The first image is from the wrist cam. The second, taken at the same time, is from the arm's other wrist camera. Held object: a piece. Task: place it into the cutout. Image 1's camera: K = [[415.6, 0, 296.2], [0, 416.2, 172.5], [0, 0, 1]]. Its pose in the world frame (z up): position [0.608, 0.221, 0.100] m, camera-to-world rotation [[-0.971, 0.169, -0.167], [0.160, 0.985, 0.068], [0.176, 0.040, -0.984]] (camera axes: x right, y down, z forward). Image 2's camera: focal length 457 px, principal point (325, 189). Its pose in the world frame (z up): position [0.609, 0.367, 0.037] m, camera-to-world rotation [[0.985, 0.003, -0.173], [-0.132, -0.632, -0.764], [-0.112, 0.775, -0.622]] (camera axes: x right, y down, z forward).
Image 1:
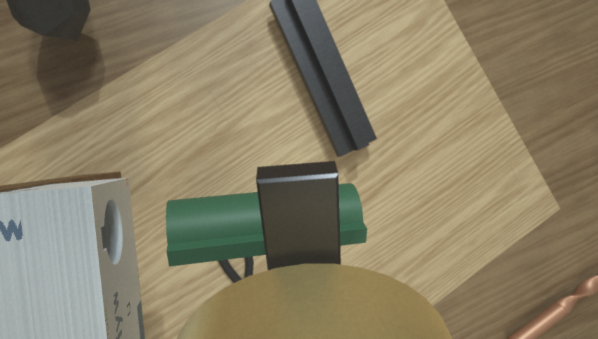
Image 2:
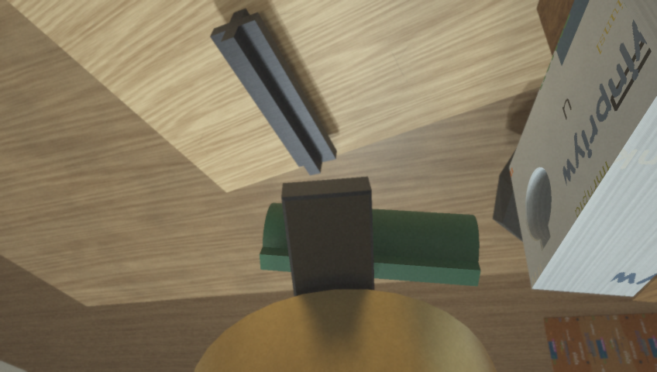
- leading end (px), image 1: (171, 232)
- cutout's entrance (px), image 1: (114, 231)
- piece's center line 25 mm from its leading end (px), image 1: (247, 224)
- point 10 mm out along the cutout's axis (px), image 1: (142, 228)
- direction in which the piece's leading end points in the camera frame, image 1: [-0.98, 0.09, -0.17]
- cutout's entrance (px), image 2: (537, 204)
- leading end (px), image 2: (471, 249)
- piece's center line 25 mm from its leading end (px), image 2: (389, 244)
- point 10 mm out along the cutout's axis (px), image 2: (505, 202)
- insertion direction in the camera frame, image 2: [0.99, 0.06, -0.11]
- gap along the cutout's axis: 22.4 mm
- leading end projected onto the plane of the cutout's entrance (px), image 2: (547, 254)
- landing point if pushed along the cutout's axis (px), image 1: (98, 240)

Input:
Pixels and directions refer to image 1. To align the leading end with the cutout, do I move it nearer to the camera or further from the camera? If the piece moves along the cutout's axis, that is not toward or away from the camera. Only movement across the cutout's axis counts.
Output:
further

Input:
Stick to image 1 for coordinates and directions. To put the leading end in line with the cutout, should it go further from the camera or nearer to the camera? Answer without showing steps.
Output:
further

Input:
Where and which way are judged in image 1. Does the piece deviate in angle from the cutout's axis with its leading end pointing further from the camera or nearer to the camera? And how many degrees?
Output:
0°

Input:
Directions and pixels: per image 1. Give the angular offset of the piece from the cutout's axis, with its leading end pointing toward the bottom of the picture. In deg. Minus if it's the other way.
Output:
0

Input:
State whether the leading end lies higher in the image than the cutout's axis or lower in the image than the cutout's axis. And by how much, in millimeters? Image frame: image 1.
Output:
2.6 mm lower

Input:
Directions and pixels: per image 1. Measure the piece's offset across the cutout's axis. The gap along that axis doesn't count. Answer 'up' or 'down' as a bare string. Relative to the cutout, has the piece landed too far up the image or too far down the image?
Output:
down

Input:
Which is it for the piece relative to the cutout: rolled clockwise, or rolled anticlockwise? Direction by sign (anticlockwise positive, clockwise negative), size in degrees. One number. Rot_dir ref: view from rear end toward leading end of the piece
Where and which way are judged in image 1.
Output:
24
